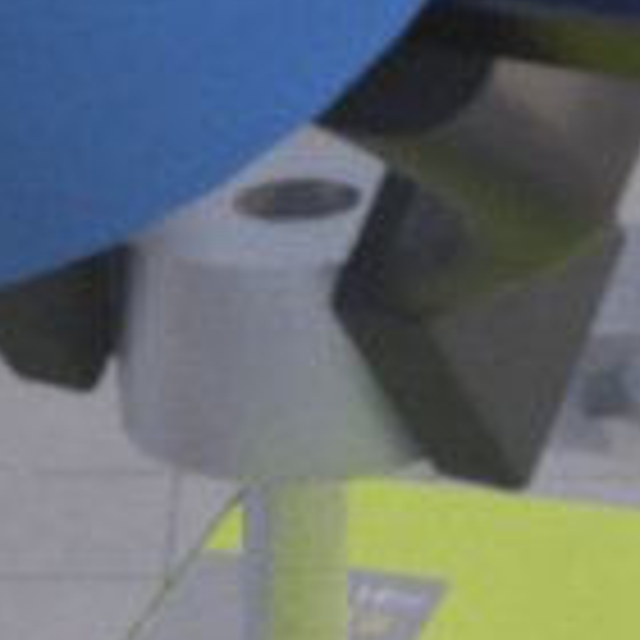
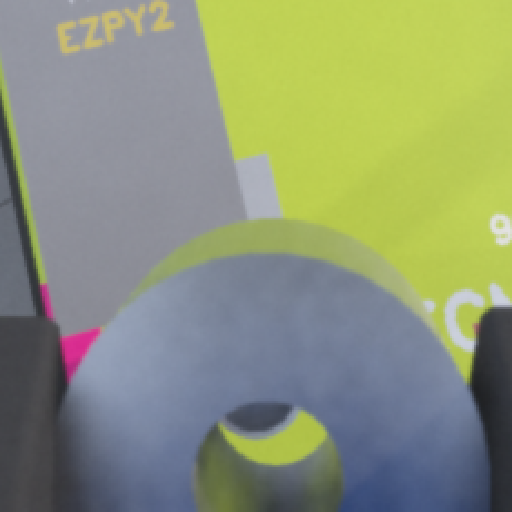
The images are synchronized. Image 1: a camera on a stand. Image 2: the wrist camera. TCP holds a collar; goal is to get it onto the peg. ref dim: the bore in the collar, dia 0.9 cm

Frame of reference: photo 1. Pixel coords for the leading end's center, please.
(309, 409)
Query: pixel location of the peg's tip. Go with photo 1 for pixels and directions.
(296, 416)
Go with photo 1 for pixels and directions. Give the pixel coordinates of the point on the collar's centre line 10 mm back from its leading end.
(301, 275)
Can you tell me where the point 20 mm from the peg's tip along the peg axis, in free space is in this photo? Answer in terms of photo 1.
(299, 144)
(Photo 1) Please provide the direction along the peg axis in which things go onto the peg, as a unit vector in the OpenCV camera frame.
[-0.01, 0.95, 0.32]
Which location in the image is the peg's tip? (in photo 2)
(256, 388)
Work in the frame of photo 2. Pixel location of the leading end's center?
(275, 400)
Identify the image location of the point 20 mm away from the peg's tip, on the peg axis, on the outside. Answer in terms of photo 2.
(259, 480)
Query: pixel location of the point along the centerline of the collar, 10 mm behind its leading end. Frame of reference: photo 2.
(270, 448)
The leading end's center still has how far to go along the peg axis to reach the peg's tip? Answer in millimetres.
1.0 mm
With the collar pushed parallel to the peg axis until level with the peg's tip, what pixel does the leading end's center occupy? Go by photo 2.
(274, 396)
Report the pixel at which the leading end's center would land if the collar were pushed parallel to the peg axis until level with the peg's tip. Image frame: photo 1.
(309, 423)
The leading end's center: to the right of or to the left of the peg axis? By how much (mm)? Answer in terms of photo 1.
0.9 mm right
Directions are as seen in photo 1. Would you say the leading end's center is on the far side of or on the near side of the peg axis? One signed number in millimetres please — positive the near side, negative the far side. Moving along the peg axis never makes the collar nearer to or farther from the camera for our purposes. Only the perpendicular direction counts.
1.2
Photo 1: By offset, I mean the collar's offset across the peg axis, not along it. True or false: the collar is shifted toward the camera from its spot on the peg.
True
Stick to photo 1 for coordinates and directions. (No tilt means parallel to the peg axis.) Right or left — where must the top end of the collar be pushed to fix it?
It must be pushed to the right.
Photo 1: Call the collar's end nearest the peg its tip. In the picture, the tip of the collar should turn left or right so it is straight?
left
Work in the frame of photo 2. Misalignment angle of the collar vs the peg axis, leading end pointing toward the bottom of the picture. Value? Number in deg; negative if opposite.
-2.1
